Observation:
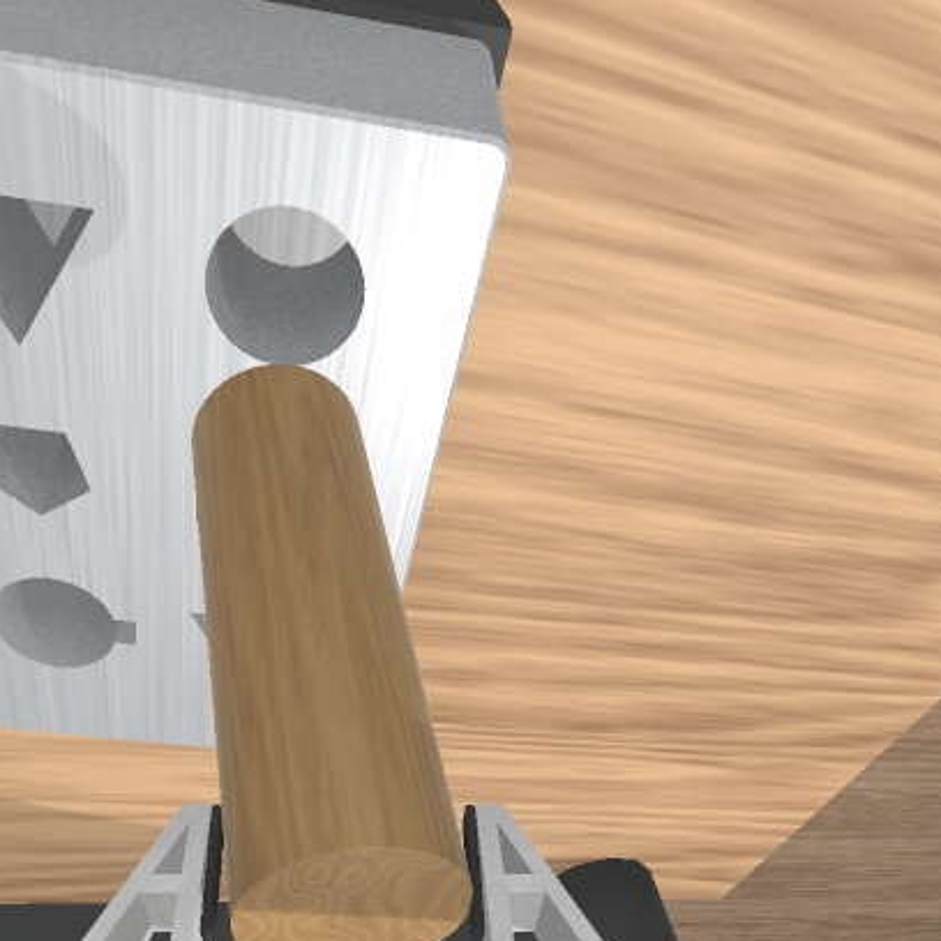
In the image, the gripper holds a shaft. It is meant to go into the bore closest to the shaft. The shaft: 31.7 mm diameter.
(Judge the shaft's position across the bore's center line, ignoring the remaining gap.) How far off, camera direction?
4.4 mm too far from the camera.
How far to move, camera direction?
4.4 mm toward the camera.
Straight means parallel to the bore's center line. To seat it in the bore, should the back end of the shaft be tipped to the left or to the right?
left
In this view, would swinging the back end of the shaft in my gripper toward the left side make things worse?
No
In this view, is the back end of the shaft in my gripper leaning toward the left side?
No
